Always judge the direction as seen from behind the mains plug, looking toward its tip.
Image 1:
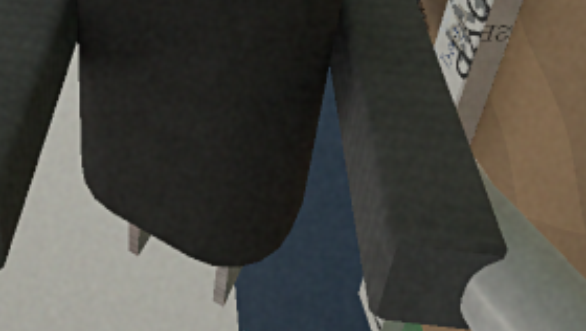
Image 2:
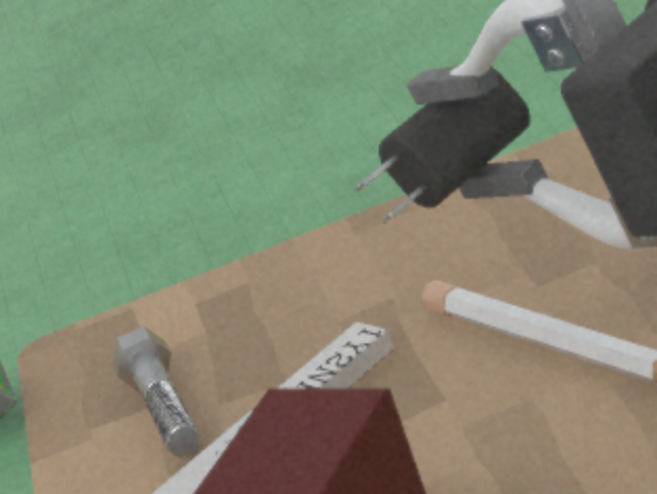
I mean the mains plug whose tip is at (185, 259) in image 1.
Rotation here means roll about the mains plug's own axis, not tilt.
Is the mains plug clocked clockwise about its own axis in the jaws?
Yes

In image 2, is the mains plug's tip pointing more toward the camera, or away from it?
Toward

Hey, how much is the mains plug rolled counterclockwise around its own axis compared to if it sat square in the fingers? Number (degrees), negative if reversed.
-24
